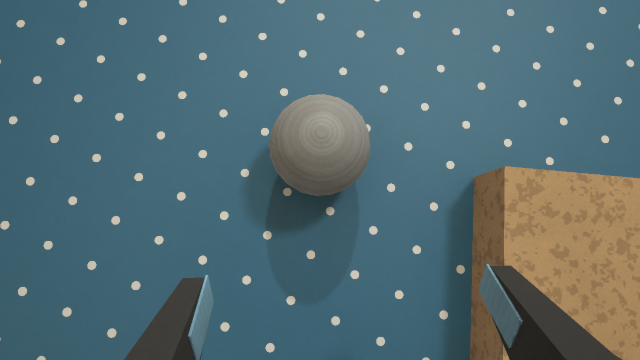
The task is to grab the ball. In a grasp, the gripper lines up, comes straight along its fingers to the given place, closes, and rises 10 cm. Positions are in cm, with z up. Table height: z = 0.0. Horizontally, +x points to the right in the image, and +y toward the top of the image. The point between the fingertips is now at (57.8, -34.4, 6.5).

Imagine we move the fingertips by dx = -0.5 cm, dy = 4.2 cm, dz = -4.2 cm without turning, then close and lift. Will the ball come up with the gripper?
Yes.

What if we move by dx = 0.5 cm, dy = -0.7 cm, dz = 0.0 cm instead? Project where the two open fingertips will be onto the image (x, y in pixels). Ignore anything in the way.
(229, 317) and (501, 306)
